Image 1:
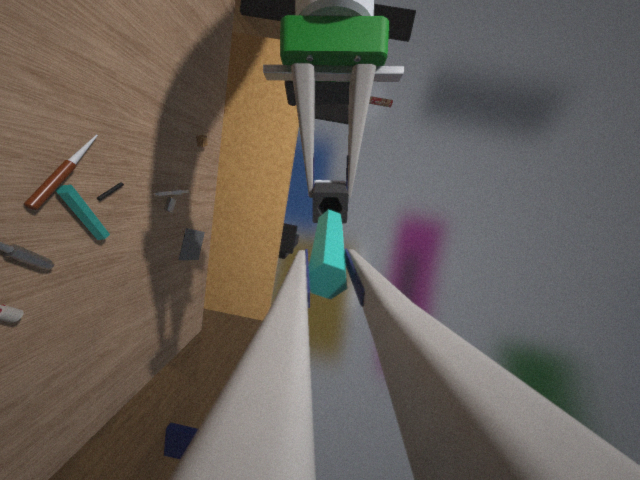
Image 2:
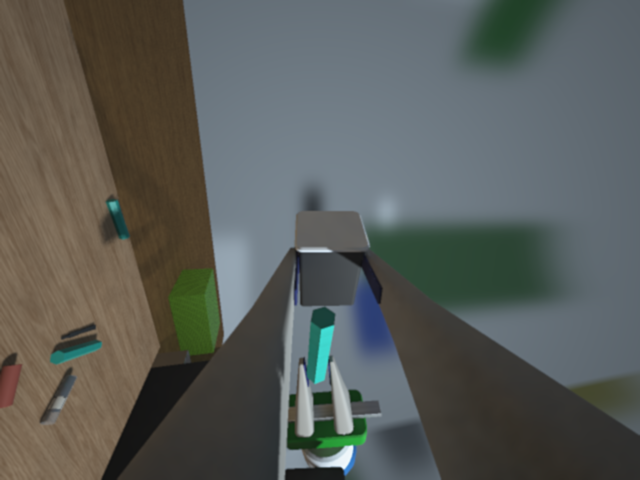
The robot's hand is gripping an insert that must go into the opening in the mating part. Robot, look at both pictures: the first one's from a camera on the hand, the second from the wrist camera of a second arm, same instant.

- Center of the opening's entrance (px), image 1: (330, 208)
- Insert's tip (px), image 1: (330, 221)
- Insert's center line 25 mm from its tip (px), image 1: (329, 236)
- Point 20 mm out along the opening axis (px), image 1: (330, 217)
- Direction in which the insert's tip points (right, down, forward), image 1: [0.06, -0.38, 0.92]
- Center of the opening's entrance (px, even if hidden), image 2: (325, 286)
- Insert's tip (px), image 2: (323, 317)
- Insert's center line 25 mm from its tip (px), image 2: (320, 340)
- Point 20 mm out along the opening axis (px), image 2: (324, 309)
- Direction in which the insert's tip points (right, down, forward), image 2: [0.07, -0.79, -0.61]
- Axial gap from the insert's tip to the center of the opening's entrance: 28 mm
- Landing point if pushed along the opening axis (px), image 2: (325, 286)
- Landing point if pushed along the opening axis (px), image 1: (330, 208)
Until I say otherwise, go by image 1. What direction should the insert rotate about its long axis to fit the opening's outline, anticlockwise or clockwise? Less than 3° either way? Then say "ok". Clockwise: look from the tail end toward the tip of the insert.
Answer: Anticlockwise
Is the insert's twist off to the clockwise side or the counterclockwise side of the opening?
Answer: clockwise
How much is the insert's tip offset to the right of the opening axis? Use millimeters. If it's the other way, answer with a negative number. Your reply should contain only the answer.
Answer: 0
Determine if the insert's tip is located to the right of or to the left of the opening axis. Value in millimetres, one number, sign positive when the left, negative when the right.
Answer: 0
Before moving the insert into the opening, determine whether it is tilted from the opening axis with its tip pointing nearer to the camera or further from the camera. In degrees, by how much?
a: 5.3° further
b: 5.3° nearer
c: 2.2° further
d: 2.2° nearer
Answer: c
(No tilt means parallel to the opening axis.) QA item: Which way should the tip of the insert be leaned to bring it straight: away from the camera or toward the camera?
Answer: The tip should be leaned 2.2° toward the camera.
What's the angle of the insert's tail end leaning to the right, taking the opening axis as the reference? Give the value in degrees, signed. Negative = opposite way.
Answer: -1.8
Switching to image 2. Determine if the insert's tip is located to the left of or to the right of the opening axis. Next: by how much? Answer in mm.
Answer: 0 mm
